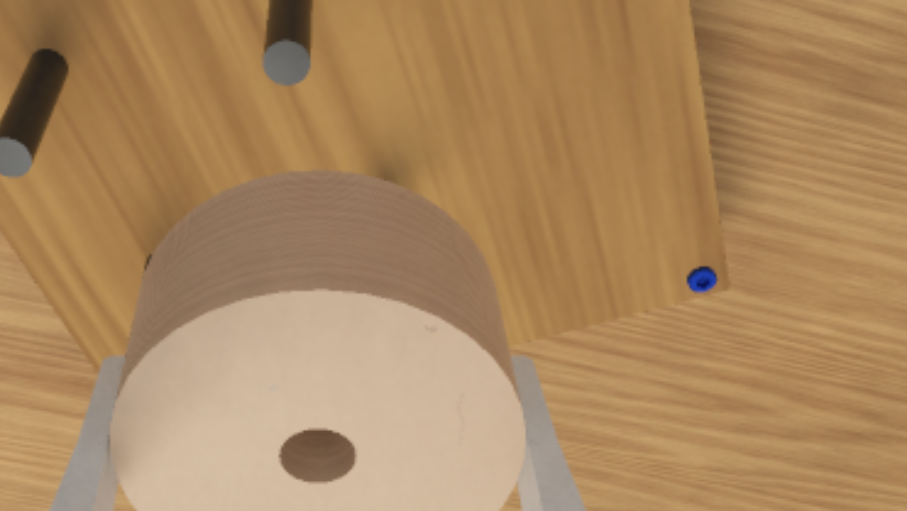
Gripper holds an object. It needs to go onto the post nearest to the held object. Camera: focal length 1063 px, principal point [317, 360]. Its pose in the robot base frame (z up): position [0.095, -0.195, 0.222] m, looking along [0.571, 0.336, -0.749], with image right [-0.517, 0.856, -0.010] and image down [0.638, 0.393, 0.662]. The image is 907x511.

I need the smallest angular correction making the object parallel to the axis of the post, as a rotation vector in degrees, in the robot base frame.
[0, 1, 0]

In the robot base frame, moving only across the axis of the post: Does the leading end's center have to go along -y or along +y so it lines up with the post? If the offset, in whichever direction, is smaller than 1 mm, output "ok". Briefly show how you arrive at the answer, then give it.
Move right ≈ -5.5 mm, along [-0.48, 0.88, 0.00]
Move farther from the camera ≈ -6.7 mm, along [0.88, 0.48, 0.00]
y: -5.5 × 0.88 + -6.7 × 0.48 = -8.1 mm
Answer: -y

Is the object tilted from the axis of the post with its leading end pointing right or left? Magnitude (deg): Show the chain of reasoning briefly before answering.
Leading end at [317, 326]
20 mm back along its center line: [317, 448]
If it were straight, that would be at [315, 451]
The difference has a component of 1.7 px right
At about 9.78 px/mm, that's 1.7 / 9.78 = 0.2 mm
Its rear end leans asin(0.2 / 20) = 1° that way, so its leading end points left
Answer: 1 deg left

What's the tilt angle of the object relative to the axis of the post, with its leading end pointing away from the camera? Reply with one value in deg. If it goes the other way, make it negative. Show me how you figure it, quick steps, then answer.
If it were straight, the object would be seen about 40° from end-on
It's seen about 38° from end-on
Its rear end leans 40 - 38 = 2° closer to the camera, so its leading end points farther from the camera
Answer: +2

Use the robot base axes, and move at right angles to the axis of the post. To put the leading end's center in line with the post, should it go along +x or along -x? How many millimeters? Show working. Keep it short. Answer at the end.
Move right ≈ -5.5 mm, along [-0.48, 0.88, 0.00]
Move farther from the camera ≈ -6.7 mm, along [0.88, 0.48, 0.00]
x: -5.5 × -0.48 + -6.7 × 0.88 = -3.3 mm
Answer: 3.3 mm -x

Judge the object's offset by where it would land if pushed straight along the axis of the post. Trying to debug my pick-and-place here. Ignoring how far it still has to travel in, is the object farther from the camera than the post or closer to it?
Farther

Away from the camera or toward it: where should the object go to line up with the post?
Toward it

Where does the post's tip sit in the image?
[286, 63]

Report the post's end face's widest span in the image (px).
48

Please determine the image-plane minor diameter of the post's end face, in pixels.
44

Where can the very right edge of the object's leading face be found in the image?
[495, 333]

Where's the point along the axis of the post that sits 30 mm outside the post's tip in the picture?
[279, 169]

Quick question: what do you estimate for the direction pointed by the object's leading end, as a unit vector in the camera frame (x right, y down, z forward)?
[0.00, -0.65, 0.76]

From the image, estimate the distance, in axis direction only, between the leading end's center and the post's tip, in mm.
53.2

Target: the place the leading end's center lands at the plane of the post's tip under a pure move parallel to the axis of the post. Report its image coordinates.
[321, 105]
